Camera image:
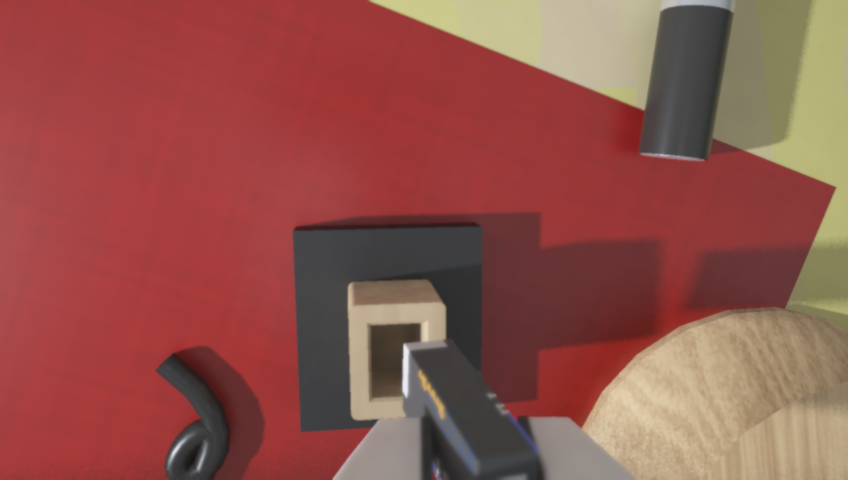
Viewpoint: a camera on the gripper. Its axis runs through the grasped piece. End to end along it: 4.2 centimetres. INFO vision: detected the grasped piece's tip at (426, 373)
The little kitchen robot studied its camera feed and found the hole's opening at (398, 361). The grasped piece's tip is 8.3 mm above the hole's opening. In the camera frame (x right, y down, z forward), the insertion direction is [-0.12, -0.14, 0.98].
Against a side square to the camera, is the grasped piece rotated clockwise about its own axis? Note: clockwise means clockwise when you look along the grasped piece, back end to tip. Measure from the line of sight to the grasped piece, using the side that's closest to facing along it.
yes
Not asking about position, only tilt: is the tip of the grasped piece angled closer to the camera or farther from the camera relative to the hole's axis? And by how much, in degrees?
closer, 10°
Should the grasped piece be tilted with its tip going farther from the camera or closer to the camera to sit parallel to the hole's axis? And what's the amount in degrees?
farther, 10°
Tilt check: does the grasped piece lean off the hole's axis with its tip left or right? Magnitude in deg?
left, 8°
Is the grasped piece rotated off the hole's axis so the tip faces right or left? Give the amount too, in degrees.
left, 8°
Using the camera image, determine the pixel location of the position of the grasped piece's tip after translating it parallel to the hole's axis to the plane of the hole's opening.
(421, 360)
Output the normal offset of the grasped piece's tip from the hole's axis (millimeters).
5 mm
